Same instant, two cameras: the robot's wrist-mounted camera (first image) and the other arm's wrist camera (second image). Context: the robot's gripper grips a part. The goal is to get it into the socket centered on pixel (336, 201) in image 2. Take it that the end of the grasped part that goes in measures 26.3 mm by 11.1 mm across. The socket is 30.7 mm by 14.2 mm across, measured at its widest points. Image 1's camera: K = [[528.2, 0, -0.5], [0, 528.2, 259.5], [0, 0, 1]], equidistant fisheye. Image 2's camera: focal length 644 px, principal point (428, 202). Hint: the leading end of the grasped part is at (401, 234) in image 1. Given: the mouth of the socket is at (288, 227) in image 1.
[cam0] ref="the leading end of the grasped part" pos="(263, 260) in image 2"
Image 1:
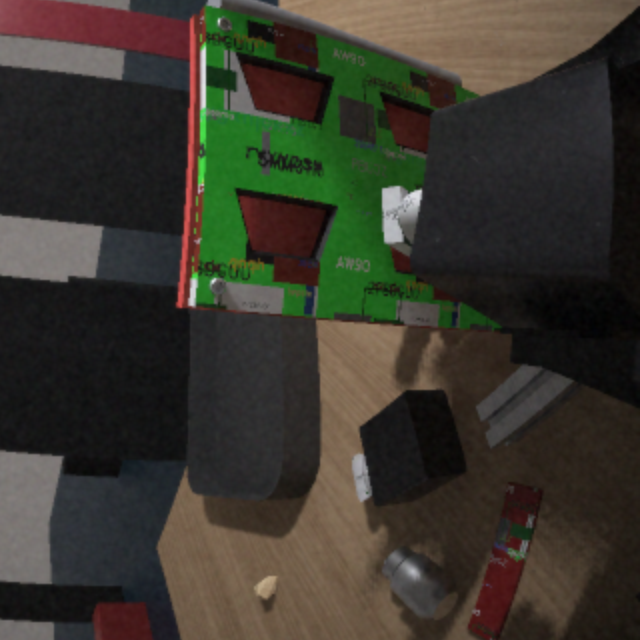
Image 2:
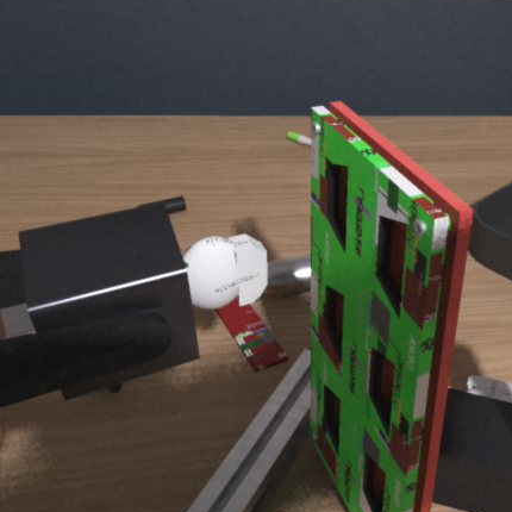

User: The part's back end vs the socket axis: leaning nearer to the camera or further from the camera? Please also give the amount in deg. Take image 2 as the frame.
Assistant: 3 degrees further

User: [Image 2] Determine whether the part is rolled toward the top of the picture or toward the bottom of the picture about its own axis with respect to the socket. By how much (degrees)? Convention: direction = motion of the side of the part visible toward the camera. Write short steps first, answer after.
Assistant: Across its leading end, its midline runs from (260, 253) to (267, 268)
Matched to the socket, that would run from (260, 255) to (267, 266)
So it's rolled about 13° toward the bottom of the picture
Answer: 13 degrees down

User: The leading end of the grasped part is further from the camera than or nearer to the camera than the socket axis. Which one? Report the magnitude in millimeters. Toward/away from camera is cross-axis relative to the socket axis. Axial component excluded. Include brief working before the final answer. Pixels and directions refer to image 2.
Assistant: Image 2: leading end at (263, 260), socket at (336, 201)
Image 1: leading end at (401, 234), socket at (288, 227)
Let g be the gap along the axis, d the offset away from image 2's camera, and s the offset downward in image 2
s ≈ 14.5 mm
In image 2 it looks 27.6 mm out along the axis: 0.93 g + 0.37 d - 0.01 s = 27.6
In image 1 it looks 6.6 mm across the axis (down is positive): 0.95 d - 0.3 s = 6.6
Solving: g = 25.2 mm, d = 11.5 mm
Answer: 11.5 mm further

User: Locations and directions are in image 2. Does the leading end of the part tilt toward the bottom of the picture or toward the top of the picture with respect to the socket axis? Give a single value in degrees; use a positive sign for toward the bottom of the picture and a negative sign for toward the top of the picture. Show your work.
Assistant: Leading end at (263, 260)
50 mm back along its center line: (100, 303)
If it were straight, that would be at (99, 298)
The difference has a component of 4.9 px toward the bottom of the picture
At about 3.35 px/mm, that's 4.9 / 3.35 = 1.5 mm
Its back end leans asin(1.5 / 50) = 2° that way, so its leading end points toward the top of the picture
Answer: -2
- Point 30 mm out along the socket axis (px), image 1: (356, 214)
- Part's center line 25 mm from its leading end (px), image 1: (481, 230)
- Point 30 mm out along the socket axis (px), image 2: (249, 218)
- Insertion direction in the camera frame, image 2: [0.85, -0.18, 0.49]
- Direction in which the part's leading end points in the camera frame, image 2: [0.87, -0.22, 0.44]
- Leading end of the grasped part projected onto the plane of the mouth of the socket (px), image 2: (333, 244)
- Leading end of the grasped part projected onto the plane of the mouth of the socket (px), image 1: (342, 241)

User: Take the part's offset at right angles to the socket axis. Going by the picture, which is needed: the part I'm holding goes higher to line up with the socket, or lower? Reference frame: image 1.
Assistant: higher

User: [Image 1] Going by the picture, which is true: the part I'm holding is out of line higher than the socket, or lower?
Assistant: lower
